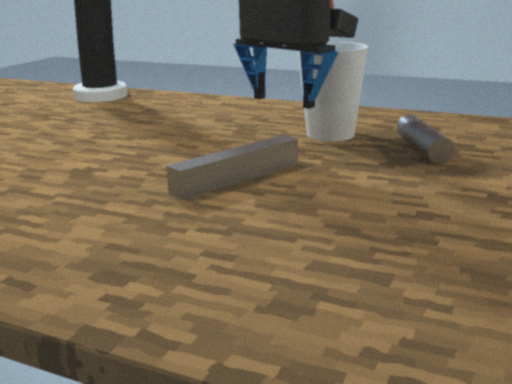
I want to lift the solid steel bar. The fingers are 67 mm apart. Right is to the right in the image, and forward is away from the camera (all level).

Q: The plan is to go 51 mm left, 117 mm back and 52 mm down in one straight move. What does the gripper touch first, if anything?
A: The solid steel bar
